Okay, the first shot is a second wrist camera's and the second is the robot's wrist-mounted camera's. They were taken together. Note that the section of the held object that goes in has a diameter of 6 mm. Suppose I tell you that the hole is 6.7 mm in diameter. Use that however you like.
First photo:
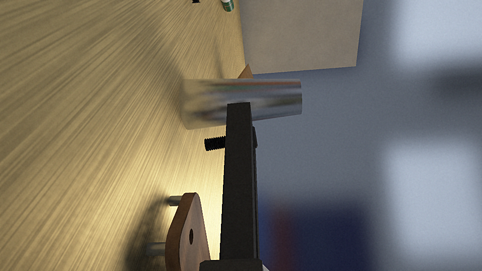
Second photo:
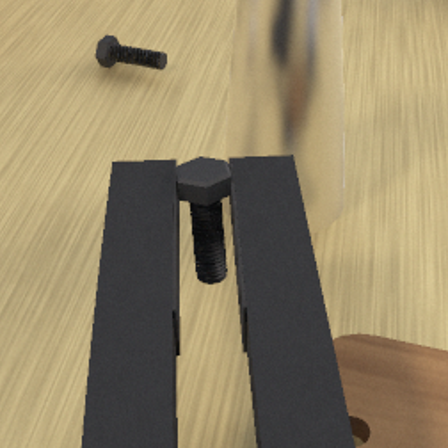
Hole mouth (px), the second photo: x=350, y=431
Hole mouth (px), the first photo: x=191, y=236

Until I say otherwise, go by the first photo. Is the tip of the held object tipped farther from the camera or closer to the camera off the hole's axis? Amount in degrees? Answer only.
1° closer
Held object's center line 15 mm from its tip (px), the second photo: x=206, y=208
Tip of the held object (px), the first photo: x=205, y=145
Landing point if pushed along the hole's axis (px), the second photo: x=213, y=303
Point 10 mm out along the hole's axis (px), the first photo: x=214, y=235

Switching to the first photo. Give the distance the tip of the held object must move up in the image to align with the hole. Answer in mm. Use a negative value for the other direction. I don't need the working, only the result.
-39.6

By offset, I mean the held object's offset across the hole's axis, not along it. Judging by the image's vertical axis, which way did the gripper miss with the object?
Up
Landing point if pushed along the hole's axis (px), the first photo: x=189, y=145

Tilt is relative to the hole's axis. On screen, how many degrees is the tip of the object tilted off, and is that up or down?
6°, down

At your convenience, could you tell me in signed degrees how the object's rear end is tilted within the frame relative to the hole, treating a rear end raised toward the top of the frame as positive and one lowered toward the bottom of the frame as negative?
+6°
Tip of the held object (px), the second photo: x=212, y=275
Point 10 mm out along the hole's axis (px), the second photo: x=355, y=394

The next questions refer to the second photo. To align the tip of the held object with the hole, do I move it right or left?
Right

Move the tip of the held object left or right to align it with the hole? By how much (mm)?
25.3 mm right
